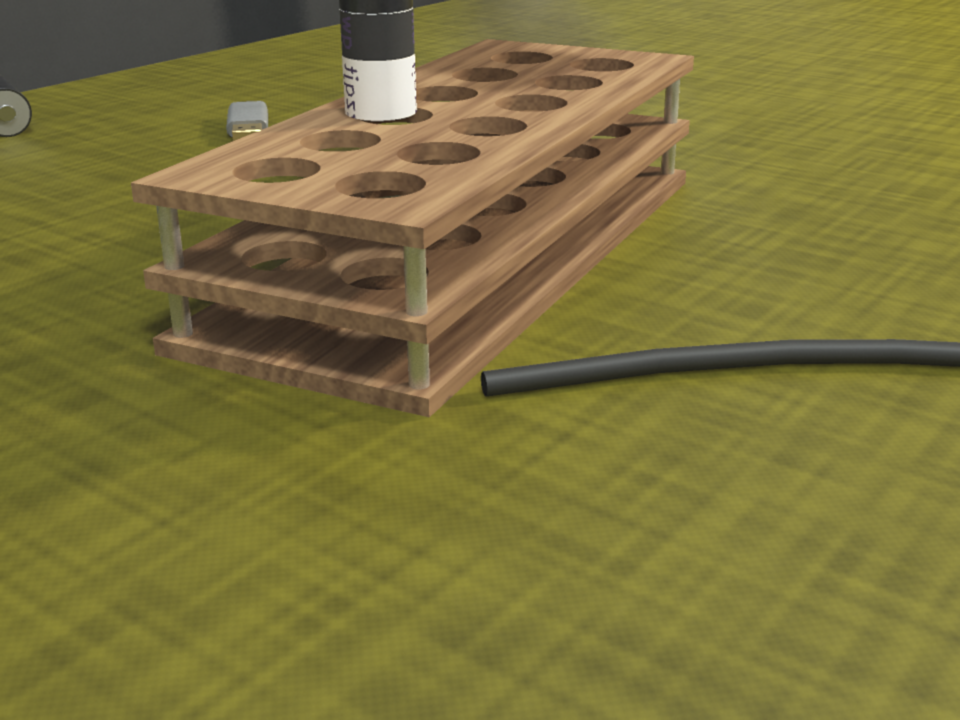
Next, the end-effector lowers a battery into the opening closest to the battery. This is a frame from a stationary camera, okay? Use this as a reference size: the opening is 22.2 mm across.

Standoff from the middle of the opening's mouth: 0.2 mm
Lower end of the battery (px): (381, 112)
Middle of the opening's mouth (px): (395, 115)
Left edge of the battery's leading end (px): (345, 113)
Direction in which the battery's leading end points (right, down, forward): [0.01, 0.90, 0.43]
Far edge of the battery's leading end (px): (380, 104)
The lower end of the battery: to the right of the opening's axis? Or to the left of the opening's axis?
Left
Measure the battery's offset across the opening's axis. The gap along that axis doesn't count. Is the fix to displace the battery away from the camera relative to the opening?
No
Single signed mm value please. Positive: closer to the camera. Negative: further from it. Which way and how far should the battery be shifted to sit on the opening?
3.1
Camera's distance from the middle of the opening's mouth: 35.9 cm
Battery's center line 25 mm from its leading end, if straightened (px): (377, 26)
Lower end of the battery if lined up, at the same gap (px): (395, 114)
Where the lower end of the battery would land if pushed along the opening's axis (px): (381, 113)
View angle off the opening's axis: 76°
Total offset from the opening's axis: 5.2 mm
